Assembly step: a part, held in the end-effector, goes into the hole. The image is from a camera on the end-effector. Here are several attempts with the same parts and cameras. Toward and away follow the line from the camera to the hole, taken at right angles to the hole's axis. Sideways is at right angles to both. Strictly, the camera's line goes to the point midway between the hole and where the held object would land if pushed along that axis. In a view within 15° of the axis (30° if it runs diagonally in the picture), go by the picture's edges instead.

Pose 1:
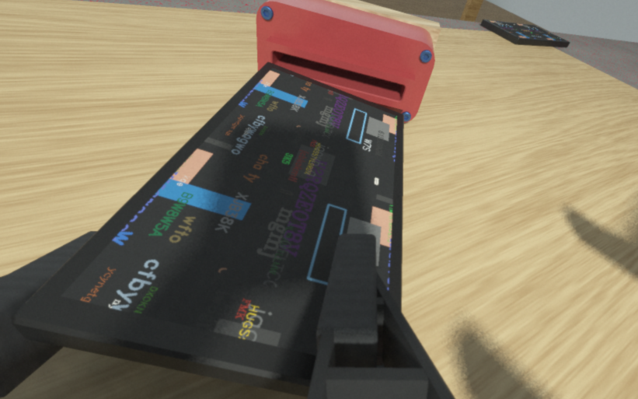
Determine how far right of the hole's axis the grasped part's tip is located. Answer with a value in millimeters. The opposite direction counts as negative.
2.6
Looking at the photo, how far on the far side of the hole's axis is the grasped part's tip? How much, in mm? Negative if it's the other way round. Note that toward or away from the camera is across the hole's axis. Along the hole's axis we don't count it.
1.7
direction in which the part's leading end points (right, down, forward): [0.08, -0.65, 0.75]

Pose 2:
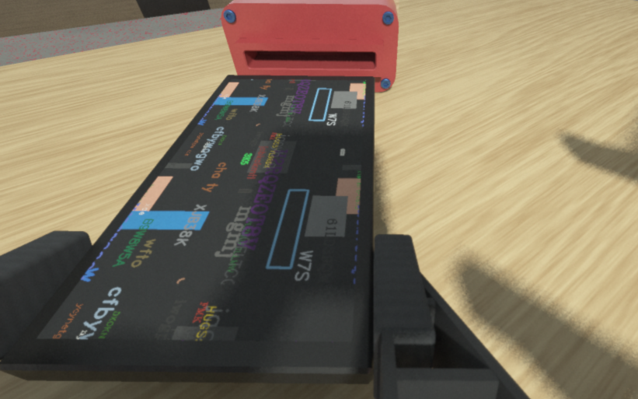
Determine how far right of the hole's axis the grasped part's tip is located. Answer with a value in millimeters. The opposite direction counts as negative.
0.0
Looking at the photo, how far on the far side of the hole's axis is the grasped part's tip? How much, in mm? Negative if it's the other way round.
0.0
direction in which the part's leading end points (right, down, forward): [0.01, -0.70, 0.71]

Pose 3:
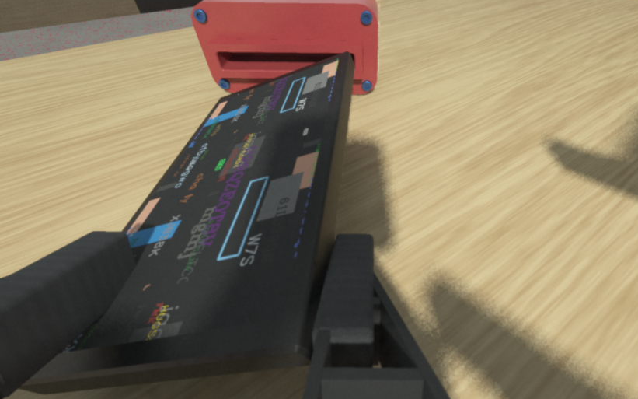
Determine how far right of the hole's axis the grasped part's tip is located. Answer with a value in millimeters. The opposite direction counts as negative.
3.2
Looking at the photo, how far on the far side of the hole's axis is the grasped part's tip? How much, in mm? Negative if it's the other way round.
0.1
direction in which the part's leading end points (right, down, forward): [0.01, -0.70, 0.71]

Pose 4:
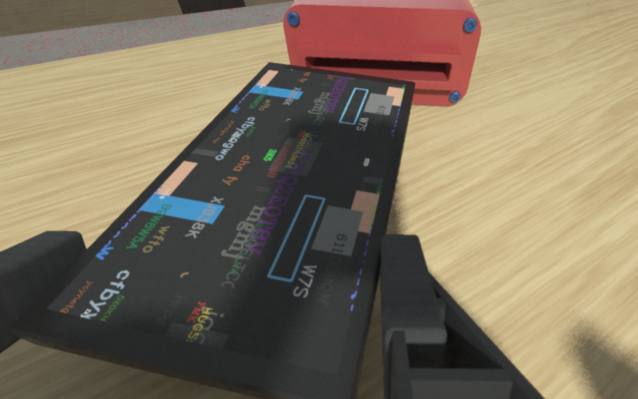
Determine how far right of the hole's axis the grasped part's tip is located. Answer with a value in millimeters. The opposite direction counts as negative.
-14.5
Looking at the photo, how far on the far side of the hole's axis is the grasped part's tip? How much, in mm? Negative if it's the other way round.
4.8
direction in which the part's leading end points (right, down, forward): [0.18, -0.71, 0.68]

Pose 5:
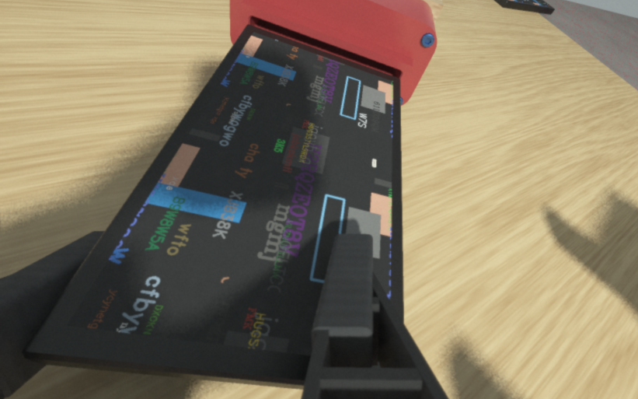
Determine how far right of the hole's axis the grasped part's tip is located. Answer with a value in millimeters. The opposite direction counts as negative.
-0.1
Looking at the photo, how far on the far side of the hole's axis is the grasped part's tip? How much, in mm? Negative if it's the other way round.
0.3
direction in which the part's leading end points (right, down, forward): [0.05, -0.78, 0.63]
